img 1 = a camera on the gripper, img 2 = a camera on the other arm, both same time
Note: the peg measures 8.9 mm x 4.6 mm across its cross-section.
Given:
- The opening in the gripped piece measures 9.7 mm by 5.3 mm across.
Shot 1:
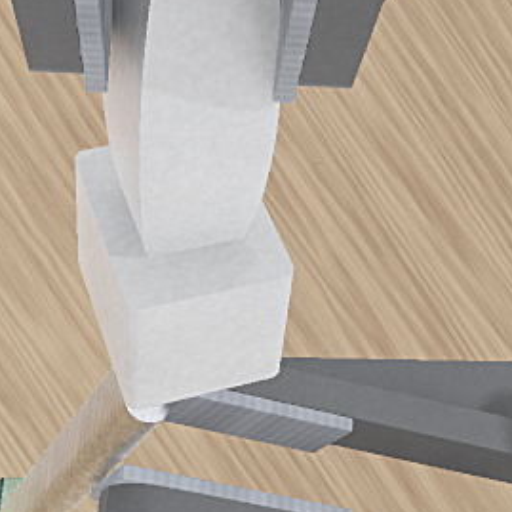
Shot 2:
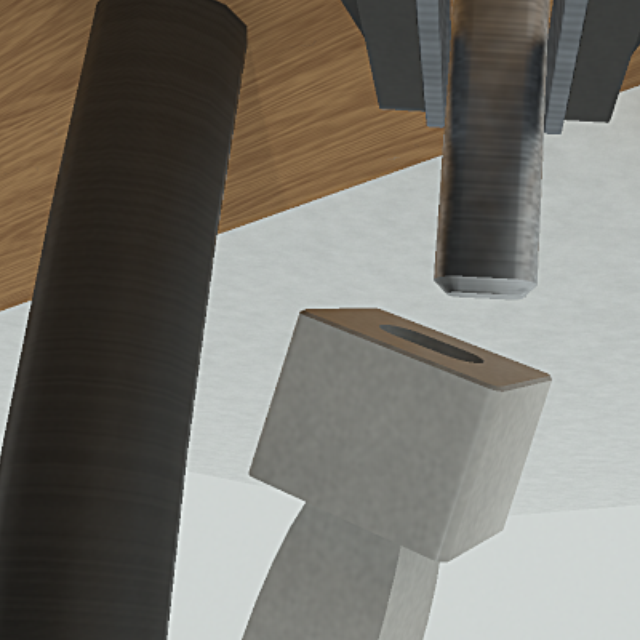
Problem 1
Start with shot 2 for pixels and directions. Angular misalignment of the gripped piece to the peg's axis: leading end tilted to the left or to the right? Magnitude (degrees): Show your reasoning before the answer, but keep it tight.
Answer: Leading end at (431, 343)
20 mm back along its center line: (359, 566)
If it were straight, that would be at (414, 592)
The difference has a component of 60.1 px to the left
At about 12.19 px/mm, that's 60.1 / 12.19 = 4.9 mm
Its rear end leans asin(4.9 / 20) = 14° that way, so its leading end points to the right
Answer: 14° right

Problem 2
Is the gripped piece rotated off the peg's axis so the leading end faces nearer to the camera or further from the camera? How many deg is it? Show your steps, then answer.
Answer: If it were straight, the gripped piece would be seen about 82° from end-on
It's seen about 100° from end-on
Its rear end leans 100 - 82 = 18° further from the camera, so its leading end points nearer to the camera
Answer: 18° nearer

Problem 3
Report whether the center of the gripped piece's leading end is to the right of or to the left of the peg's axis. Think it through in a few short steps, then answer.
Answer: Leading end at (431, 343), peg at (484, 296)
Gap along the axis ≈ 4.4 mm
Pushed straight on, it lands at (434, 292)
Its miss has a component of 50.0 px to the left
Scale that way ≈ 11.69 px/mm
Offset = 50.0 / 11.69 = 4.3 mm
Answer: Left

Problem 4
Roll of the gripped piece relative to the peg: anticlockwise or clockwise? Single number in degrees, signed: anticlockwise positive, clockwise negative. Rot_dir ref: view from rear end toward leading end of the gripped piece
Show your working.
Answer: Across its leading end, its midline runs from (338, 307) to (530, 382)
Matched to the peg, that would run from (325, 309) to (536, 377)
So it's rolled about 19° anticlockwise
Answer: 19

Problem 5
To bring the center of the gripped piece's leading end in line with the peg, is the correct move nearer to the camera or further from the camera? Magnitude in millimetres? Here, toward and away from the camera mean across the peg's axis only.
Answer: 0.3 mm further
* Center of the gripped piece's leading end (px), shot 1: (175, 315)
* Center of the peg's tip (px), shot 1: (154, 373)
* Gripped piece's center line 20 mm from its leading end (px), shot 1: (183, 163)
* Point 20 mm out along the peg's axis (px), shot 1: (225, 292)
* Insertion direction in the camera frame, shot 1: [-0.33, 0.44, 0.83]
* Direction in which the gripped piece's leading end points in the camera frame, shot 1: [-0.05, 0.69, 0.72]
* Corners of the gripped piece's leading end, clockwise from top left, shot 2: (295, 308), (375, 306), (556, 376), (500, 389)
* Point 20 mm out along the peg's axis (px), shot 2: (471, 537)
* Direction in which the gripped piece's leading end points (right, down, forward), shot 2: [0.31, -0.95, -0.03]
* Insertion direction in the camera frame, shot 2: [0.04, -0.97, 0.26]
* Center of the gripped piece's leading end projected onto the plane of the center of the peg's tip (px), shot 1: (161, 331)
